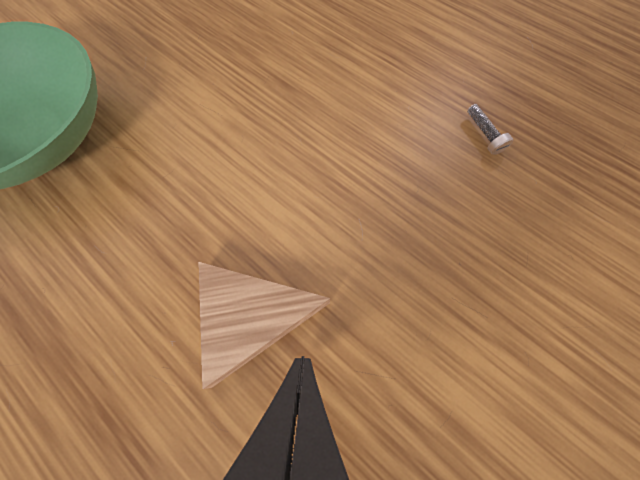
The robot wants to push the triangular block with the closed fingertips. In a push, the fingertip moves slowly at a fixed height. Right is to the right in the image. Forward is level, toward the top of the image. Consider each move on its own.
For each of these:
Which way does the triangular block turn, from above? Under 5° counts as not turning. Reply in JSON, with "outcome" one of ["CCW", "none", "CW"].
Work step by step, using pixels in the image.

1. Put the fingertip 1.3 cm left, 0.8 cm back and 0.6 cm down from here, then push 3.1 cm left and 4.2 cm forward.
Center of mass: [247, 315]
Path: [276, 383] to [225, 300]
Looking along the push, its line passes 0.5 cm left of the center of mass.
Pushing on the left turns it clockwise.
Answer: {"outcome": "CW"}

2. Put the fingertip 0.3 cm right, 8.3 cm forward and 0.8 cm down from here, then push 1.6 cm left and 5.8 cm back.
Center of mass: [247, 315]
Path: [311, 221] to [280, 316]
Looking along the push, its line passes 1.8 cm left of the center of mass.
Pushing on the left turns it clockwise.
Answer: {"outcome": "CW"}

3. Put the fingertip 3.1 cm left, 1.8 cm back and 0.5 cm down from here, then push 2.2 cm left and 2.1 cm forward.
Center of mass: [247, 315]
Path: [240, 405] to [202, 359]
Looking along the push, its line passes 3.1 cm left of the center of mass.
Pushing on the left turns it clockwise.
Answer: {"outcome": "CW"}

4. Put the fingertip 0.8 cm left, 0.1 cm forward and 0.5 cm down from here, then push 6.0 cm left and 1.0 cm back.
Center of mass: [247, 315]
Path: [287, 364] to [167, 386]
Looking along the push, its line passes 2.9 cm left of the center of mass.
Pushing on the left turns it clockwise.
Answer: {"outcome": "CW"}

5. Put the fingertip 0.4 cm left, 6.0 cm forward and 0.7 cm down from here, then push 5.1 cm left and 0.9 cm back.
Center of mass: [247, 315]
Path: [299, 255] to [211, 270]
Looking along the push, its line passes 2.9 cm right of the center of mass.
Pushing on the right turns it counterclockwise.
Answer: {"outcome": "CCW"}

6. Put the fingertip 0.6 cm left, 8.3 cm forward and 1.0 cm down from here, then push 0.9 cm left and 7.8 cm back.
Center of mass: [247, 315]
Path: [297, 222] to [276, 355]
Looking along the push, its line passes 1.9 cm left of the center of mass.
Pushing on the left turns it clockwise.
Answer: {"outcome": "CW"}
